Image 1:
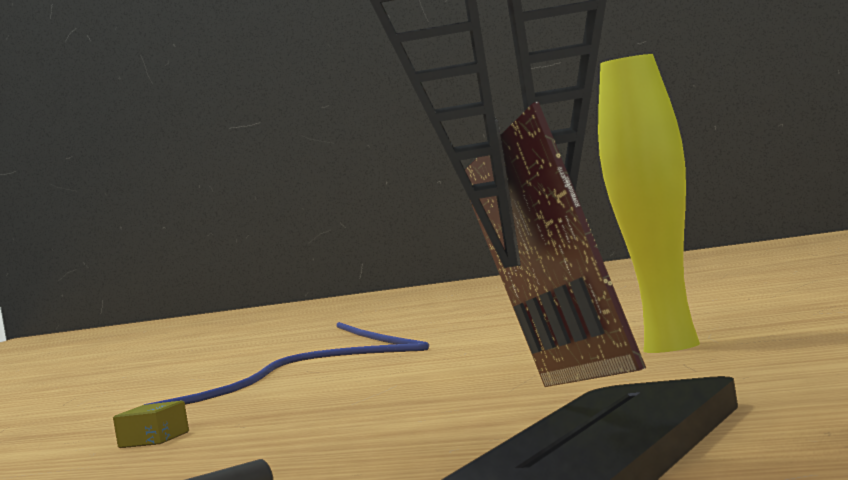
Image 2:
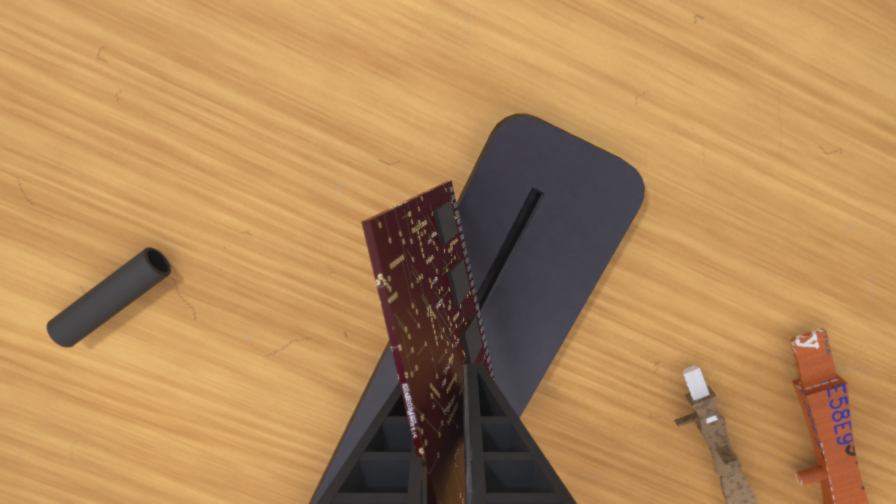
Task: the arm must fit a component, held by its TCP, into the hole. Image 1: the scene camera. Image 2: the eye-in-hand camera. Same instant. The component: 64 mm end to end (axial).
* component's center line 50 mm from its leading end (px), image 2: [438, 419]
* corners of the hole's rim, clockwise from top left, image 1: [518, 466], [628, 394], [636, 393], [529, 465]
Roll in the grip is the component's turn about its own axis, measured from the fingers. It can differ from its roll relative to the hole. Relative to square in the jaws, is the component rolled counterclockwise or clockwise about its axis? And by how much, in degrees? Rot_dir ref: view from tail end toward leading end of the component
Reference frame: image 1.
counterclockwise, 12.6°
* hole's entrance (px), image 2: [467, 326]
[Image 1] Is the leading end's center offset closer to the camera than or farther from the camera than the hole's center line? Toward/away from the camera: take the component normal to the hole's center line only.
farther
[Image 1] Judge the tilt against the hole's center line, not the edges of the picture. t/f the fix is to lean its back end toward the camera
true
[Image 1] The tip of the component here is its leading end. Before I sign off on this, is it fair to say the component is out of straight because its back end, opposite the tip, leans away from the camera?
Yes
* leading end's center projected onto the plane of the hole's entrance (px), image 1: [596, 422]
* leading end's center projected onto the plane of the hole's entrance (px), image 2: [480, 319]
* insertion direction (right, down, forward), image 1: [0.16, 0.99, 0.04]
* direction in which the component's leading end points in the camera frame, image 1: [0.37, 0.93, -0.07]
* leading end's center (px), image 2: [482, 336]
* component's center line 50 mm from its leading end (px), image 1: [514, 192]
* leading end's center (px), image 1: [589, 378]
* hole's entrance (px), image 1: [583, 426]
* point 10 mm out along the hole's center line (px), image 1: [577, 386]
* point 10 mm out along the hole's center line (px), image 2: [468, 341]
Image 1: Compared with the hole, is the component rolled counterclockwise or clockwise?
counterclockwise
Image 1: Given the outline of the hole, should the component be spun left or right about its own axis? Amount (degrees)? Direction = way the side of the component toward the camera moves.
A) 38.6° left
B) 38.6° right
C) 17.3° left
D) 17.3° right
A
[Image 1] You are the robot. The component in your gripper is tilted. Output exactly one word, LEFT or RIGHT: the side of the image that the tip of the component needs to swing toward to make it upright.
LEFT
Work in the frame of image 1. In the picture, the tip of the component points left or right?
right
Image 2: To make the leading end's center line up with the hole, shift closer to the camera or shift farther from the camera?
farther
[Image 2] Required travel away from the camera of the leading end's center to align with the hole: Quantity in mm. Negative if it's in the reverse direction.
1.6
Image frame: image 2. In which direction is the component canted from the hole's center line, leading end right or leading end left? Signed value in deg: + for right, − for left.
11.8
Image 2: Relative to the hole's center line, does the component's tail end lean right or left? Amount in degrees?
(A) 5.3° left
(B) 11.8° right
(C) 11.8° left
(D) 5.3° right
C
